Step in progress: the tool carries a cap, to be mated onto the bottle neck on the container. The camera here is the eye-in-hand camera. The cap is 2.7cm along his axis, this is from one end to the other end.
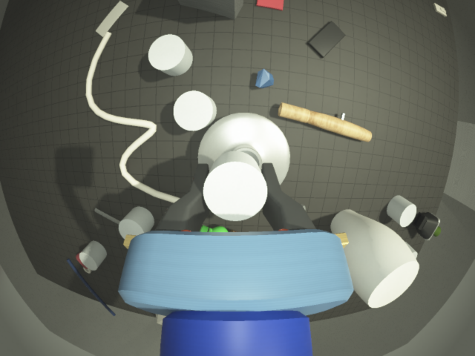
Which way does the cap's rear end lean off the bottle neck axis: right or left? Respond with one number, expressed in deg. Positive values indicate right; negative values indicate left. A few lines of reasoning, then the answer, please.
Leading end at (235, 175)
20 mm back along its center line: (235, 187)
If it were straight, that would be at (234, 187)
The difference has a component of 0.4 px right
At about 2.03 px/mm, that's 0.4 / 2.03 = 0.2 mm
Its rear end leans asin(0.2 / 20) = 1° that way, so its leading end points left
So: 1
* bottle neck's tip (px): (245, 164)
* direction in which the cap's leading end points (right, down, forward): [-0.01, -0.31, 0.95]
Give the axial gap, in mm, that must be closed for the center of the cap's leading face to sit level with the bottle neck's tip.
Can't tell exactly from nearly end-on: probably 15 to 30 mm. A side view would settle it.
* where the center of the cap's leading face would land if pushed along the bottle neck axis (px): (235, 164)
